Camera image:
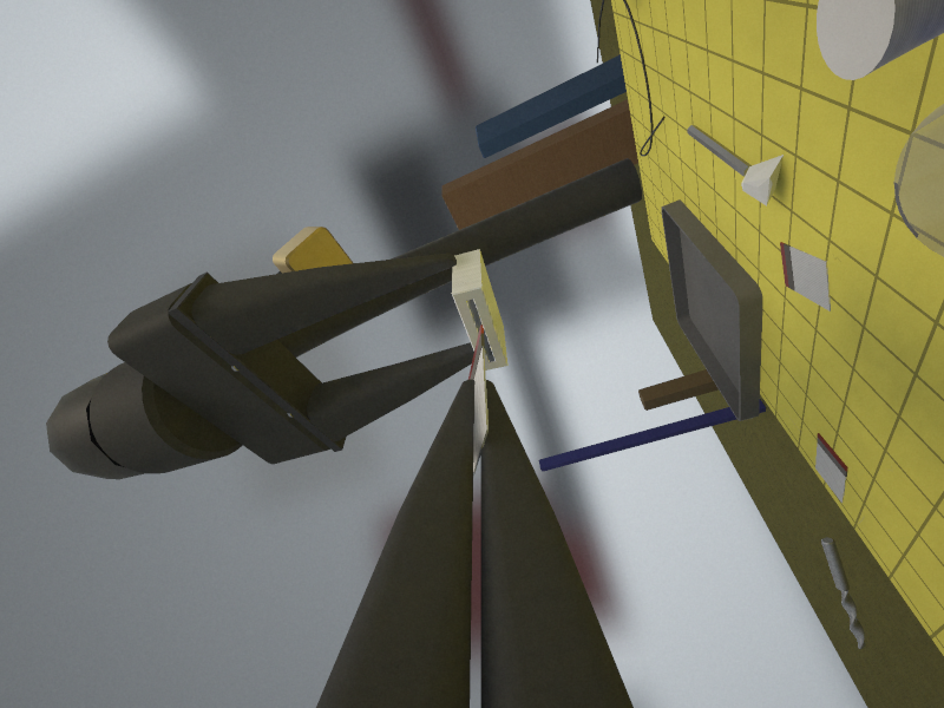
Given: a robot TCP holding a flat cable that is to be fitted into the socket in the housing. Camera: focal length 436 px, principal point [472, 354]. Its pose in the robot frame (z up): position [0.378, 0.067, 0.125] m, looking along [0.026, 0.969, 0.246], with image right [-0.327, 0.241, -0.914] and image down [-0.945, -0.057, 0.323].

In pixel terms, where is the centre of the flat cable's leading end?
[474, 355]
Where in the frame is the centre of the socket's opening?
[481, 333]
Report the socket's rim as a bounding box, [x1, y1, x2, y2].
[466, 299, 495, 362]
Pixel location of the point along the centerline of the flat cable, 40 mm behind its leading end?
[478, 453]
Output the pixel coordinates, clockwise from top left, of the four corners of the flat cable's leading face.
[480, 325], [483, 326], [469, 382], [467, 382]
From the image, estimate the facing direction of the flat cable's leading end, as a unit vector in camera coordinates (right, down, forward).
[-0.02, -0.70, 0.71]
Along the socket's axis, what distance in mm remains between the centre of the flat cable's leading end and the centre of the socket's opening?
6 mm
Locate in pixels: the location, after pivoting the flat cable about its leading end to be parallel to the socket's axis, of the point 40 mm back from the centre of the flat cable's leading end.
[477, 452]
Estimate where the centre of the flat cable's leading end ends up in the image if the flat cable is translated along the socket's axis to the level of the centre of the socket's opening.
[474, 344]
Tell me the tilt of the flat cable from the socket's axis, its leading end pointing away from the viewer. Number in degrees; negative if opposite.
-1
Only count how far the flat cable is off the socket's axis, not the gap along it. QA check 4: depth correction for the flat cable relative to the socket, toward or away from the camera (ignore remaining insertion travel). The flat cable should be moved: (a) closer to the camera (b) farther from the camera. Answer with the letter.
a
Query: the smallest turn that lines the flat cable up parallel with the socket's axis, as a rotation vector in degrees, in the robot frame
[0, 0, 1]
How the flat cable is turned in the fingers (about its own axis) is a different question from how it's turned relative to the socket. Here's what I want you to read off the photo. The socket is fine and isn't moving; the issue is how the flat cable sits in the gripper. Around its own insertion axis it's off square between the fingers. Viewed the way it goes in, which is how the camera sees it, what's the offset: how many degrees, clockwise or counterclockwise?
8 degrees clockwise
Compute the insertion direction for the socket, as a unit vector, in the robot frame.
[0.67, 0.74, -0.03]
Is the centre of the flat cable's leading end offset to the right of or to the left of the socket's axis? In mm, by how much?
left, 3 mm
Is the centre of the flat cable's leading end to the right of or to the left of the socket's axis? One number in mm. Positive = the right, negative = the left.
-3
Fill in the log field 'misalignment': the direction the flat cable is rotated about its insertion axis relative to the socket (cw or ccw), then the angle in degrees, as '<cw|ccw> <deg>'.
cw 25
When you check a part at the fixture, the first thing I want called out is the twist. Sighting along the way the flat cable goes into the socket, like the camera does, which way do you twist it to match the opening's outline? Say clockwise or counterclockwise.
counterclockwise
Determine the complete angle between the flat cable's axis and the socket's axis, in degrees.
1°
